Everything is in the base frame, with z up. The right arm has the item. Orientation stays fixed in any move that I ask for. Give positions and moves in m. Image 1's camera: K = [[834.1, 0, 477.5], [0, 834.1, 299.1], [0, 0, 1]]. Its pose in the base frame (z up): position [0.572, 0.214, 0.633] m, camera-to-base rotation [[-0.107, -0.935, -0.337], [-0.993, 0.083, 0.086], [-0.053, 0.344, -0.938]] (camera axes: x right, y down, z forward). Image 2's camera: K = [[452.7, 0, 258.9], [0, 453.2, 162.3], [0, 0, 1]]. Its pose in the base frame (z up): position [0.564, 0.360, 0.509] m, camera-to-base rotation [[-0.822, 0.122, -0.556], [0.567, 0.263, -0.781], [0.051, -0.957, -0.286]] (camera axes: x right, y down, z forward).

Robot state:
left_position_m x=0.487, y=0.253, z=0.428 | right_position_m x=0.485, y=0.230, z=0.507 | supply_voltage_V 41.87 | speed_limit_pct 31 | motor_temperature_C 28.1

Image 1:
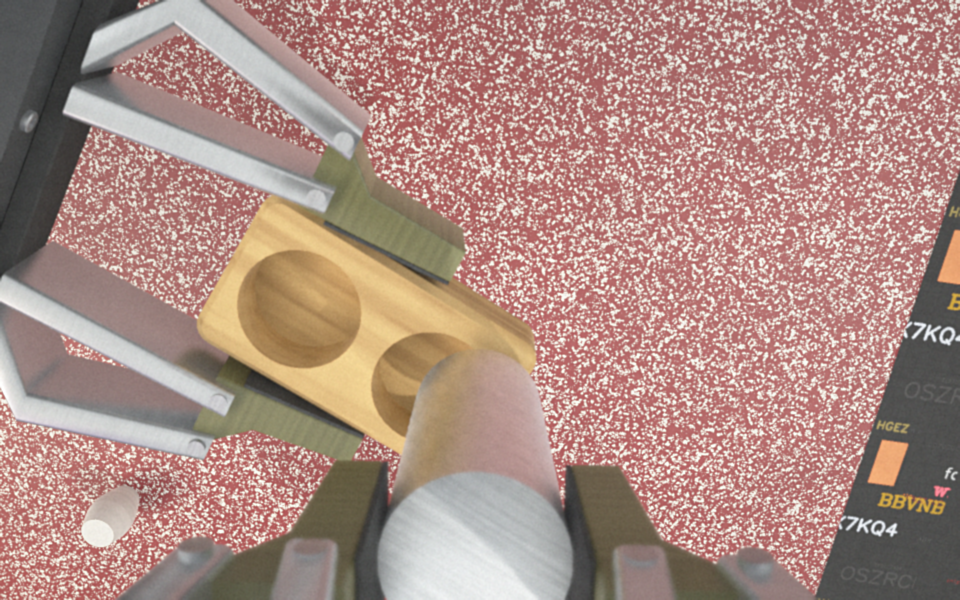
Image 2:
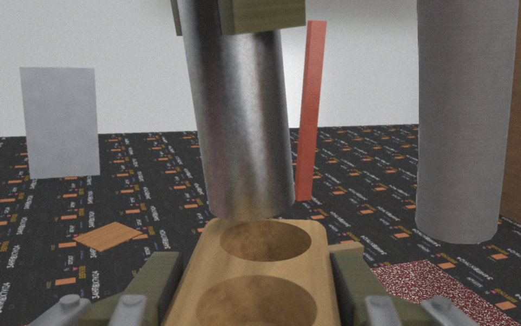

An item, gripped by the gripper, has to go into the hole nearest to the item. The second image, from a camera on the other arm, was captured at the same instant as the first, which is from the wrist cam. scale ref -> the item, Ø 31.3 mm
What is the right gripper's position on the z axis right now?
0.507
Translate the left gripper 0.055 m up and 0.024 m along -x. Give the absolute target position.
x=0.463, y=0.253, z=0.483
